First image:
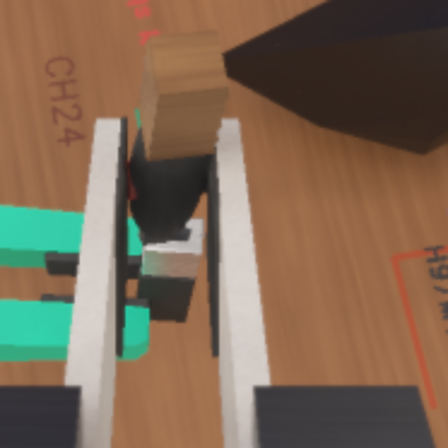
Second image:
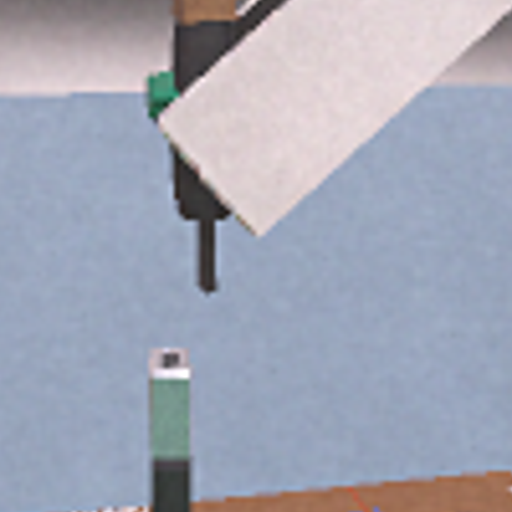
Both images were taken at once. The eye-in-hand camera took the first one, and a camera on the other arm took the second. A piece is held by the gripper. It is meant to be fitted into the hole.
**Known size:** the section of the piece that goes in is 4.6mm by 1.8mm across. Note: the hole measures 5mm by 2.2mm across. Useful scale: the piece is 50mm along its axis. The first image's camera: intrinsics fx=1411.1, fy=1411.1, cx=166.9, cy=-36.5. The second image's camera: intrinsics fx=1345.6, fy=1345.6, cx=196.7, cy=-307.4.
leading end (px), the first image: (155, 238)
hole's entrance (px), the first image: (174, 233)
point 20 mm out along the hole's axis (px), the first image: (184, 176)
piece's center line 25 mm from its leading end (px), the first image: (169, 161)
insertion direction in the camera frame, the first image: [-0.06, 0.53, 0.85]
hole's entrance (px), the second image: (170, 359)
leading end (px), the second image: (206, 288)
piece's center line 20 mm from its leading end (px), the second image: (205, 129)
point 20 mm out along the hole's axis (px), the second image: (168, 202)
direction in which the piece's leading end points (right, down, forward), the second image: [0.01, 1.00, -0.10]
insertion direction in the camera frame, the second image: [0.01, 1.00, -0.09]
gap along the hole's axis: 10.1 mm
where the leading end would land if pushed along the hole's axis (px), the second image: (207, 368)
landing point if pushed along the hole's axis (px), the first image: (151, 264)
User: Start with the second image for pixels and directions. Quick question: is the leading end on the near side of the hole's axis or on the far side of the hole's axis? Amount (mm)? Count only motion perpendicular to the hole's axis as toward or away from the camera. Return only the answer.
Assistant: 3.0 mm to the near side
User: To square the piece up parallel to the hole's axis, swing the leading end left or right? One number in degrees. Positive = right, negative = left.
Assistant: 0
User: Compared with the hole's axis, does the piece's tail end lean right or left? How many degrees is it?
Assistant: 0°
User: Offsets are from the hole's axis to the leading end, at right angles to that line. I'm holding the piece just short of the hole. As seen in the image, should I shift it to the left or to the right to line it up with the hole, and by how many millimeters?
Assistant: To the left, 4.9 mm
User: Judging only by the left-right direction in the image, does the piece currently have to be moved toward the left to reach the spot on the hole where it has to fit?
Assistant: Yes
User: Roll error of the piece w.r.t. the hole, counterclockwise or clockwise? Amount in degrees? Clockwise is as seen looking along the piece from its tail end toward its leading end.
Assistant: 12° counterclockwise
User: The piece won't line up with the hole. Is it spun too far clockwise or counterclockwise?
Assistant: It's spun 12° too far counterclockwise.
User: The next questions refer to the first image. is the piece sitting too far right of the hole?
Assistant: no
